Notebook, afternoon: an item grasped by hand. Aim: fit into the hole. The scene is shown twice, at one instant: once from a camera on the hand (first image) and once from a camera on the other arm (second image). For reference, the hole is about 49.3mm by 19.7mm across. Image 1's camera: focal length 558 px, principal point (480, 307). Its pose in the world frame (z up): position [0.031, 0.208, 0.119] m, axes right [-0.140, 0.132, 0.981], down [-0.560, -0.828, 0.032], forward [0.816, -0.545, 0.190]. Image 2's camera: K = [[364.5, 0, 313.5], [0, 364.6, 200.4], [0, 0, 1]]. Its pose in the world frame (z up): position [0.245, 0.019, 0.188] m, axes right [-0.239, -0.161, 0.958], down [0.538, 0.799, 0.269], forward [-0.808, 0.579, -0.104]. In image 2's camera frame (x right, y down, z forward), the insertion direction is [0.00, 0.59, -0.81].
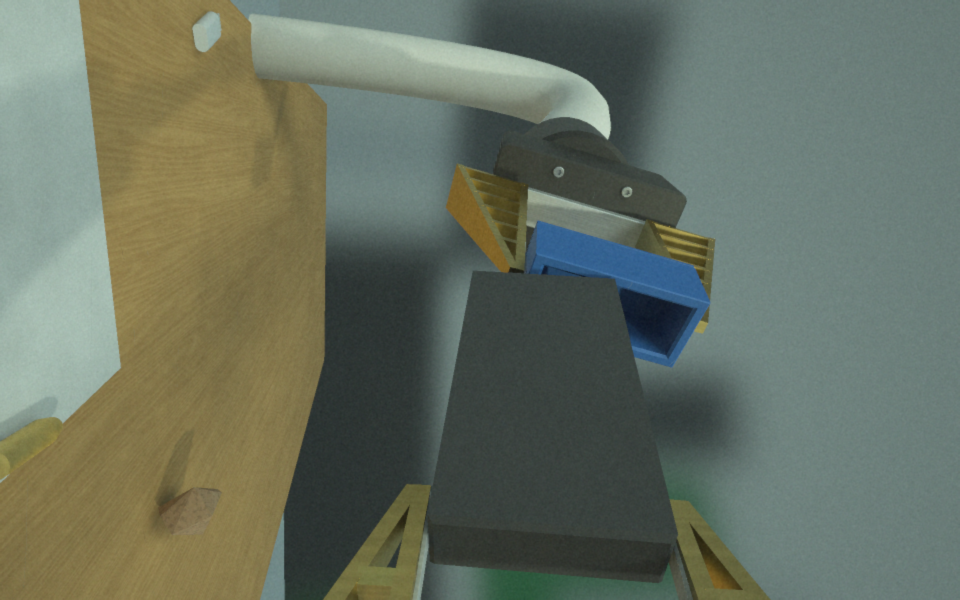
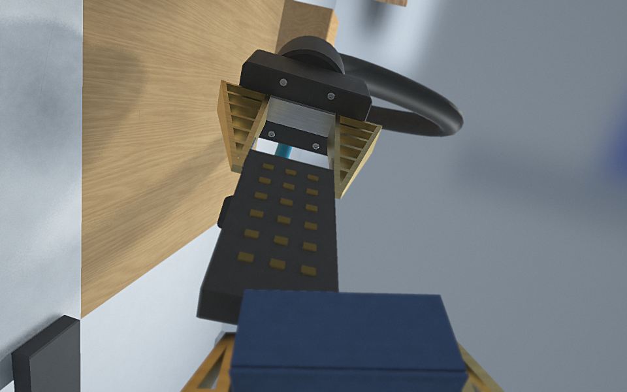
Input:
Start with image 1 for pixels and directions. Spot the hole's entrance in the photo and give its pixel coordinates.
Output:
(607, 313)
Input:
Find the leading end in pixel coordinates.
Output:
(541, 292)
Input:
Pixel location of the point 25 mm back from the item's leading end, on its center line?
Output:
(542, 338)
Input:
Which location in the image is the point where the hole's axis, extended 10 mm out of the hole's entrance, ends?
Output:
(610, 331)
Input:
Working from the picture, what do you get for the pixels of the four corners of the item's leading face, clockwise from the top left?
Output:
(476, 272), (610, 279), (604, 312), (475, 304)
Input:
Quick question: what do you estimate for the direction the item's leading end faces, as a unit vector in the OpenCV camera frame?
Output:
[0.08, -0.54, 0.84]
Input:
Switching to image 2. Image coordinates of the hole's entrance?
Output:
(339, 320)
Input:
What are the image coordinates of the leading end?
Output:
(266, 319)
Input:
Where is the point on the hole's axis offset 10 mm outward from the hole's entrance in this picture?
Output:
(337, 294)
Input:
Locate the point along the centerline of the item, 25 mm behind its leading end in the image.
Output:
(275, 262)
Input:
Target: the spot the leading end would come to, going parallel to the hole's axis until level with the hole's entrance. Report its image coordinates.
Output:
(266, 321)
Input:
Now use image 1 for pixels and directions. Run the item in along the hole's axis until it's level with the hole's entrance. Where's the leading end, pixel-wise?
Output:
(541, 291)
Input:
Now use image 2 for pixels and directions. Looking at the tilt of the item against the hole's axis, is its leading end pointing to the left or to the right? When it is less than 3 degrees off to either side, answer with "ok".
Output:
ok
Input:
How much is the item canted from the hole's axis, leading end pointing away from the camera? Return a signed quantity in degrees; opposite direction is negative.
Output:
-0.1
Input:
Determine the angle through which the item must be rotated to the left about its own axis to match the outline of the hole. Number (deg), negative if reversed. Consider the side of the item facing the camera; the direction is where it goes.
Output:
13.5
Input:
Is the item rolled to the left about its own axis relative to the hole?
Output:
No
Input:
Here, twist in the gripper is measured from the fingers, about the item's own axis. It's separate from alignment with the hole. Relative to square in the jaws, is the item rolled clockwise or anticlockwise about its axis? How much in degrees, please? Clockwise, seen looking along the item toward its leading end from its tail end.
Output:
Anticlockwise, 0.2 degrees
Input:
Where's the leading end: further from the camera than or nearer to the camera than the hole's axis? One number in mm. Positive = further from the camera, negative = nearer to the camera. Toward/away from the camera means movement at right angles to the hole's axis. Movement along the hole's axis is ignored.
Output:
1
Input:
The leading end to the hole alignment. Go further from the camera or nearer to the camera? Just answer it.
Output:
Nearer
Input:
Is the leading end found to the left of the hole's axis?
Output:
Yes
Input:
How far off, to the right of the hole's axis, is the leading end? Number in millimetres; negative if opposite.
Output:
-23
